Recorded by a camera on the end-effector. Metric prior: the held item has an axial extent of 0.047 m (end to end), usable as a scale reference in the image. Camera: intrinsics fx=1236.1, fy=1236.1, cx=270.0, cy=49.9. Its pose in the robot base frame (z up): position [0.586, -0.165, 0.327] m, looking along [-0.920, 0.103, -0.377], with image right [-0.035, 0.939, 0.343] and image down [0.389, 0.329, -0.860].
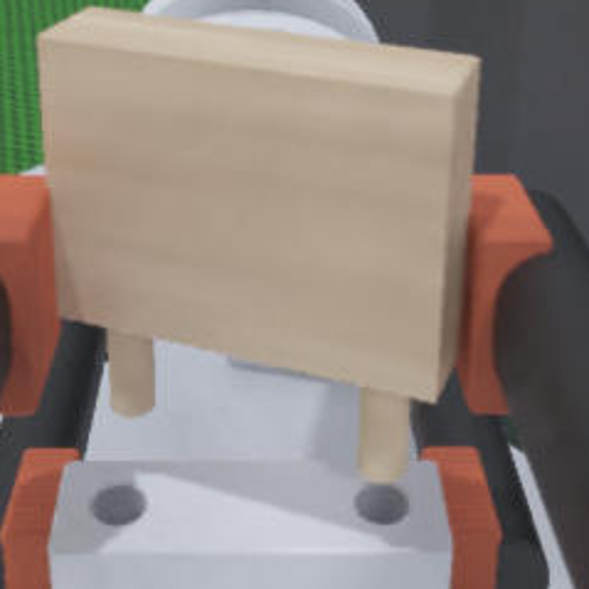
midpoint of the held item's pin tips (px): [252, 438]
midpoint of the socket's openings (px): [251, 502]
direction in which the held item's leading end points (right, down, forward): [-0.01, 0.95, 0.33]
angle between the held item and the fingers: 86.5°
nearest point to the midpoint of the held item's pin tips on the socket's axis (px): [251, 440]
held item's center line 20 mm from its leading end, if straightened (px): [253, 289]
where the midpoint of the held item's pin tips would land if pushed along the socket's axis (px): [252, 499]

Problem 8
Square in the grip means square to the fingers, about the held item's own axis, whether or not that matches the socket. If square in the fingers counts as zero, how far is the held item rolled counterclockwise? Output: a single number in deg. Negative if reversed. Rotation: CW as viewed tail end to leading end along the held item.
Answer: -22.5

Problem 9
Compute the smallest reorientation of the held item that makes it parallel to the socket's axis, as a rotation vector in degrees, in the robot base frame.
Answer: [0, 4, 1]

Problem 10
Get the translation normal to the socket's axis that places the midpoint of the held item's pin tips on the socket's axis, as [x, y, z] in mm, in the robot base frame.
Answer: [0.4, -0.2, -0.1]

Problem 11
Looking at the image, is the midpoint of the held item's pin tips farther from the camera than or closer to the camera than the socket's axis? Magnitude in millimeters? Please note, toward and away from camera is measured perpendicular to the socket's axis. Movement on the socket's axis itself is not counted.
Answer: 0.4 mm farther

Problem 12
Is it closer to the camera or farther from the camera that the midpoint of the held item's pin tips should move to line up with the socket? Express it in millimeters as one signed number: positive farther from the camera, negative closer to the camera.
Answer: -0.4

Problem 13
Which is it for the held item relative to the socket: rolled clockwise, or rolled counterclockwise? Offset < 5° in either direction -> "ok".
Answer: clockwise

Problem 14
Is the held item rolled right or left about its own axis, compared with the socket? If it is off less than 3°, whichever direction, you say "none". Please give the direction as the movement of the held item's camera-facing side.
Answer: left

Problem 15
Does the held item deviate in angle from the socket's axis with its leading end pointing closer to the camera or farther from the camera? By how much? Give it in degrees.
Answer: 4.1° closer

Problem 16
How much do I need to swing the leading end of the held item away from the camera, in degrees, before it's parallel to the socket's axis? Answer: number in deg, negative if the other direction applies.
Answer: 4.1

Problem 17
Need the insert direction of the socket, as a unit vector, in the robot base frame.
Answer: [0.00, 0.34, -0.94]

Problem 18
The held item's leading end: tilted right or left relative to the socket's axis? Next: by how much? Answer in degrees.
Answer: 0.0°

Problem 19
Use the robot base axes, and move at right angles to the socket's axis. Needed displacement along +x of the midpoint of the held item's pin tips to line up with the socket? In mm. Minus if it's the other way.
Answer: 0.4
